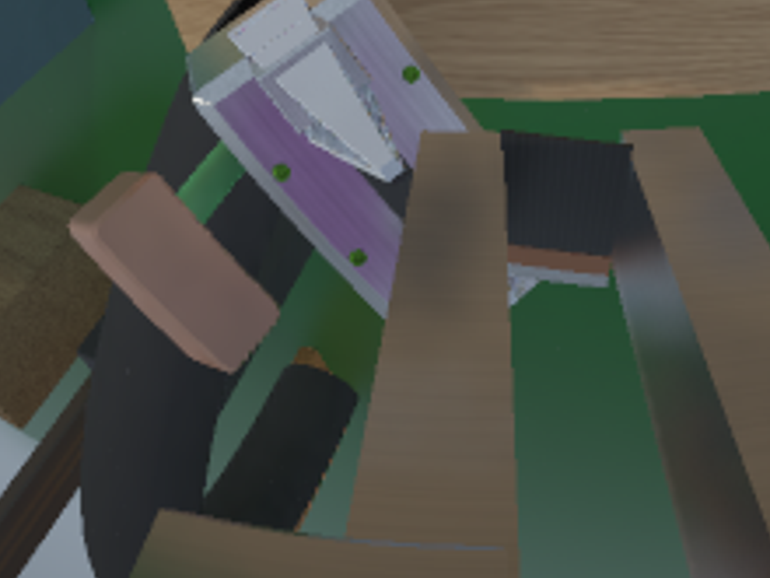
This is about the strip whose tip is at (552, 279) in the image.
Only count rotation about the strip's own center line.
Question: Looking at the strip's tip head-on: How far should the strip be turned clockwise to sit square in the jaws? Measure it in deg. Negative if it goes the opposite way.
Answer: 11
